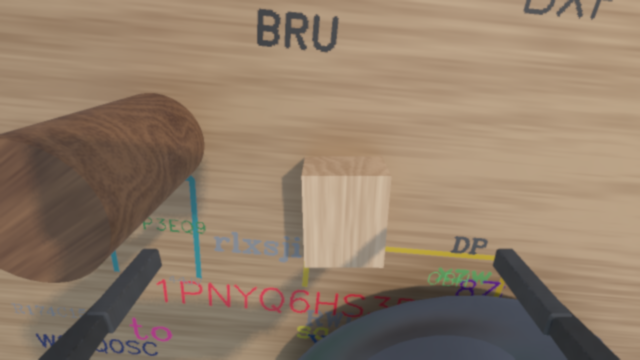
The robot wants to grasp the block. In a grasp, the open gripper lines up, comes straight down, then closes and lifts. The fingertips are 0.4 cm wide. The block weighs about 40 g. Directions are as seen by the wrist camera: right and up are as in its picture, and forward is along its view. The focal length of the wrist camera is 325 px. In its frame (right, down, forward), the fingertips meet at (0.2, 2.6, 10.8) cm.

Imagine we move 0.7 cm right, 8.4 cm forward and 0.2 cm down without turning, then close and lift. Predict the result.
It's held firmly, and lifts cleanly.

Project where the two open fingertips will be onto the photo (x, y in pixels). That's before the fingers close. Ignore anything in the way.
(242, 226) and (430, 225)
